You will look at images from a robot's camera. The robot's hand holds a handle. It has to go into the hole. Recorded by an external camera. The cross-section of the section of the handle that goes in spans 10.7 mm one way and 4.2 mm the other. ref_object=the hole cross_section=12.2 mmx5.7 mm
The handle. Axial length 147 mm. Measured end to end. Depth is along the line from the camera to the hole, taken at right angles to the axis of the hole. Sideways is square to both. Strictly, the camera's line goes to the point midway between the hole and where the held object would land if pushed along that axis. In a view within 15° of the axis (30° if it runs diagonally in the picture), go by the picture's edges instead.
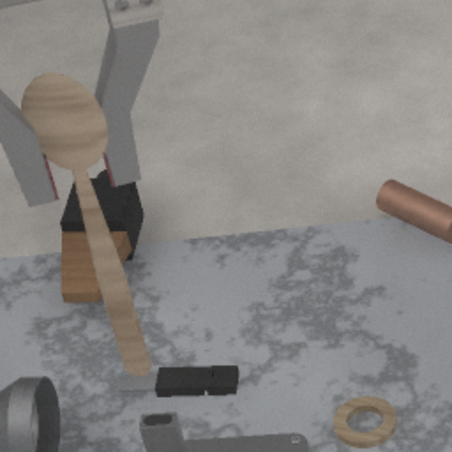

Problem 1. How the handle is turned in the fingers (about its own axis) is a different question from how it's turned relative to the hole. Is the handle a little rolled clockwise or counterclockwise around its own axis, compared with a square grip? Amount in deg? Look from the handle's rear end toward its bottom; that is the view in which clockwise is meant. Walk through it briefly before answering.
Across its bottom, its midline runs from [132, 374] to [148, 373]
Square in the fingers, that would run from [132, 376] to [148, 371]
So it's rolled about 16° clockwise
=> 16 degrees clockwise
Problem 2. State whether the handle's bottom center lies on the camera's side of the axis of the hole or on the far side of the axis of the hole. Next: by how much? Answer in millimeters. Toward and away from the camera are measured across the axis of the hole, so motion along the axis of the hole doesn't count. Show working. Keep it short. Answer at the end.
Bottom at [140, 373], hole at [157, 419]
Gap along the axis ≈ 28.6 mm
Pushed straight in, it lands at [154, 421]
Its miss has a component of 0.5 px towards the camera
Scale that way ≈ 1.72 px/mm
Offset = 0.5 / 1.72 = 0.3 mm
=> 0.3 mm to the camera's side
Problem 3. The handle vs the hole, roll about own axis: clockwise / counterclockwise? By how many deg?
1 degree counterclockwise
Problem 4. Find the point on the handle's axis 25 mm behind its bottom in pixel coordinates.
[127, 330]
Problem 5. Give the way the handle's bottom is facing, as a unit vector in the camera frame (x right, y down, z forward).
[0.00, 0.70, 0.72]
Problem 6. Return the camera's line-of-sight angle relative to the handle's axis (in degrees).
46
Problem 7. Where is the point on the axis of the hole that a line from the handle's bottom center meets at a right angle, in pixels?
[144, 372]
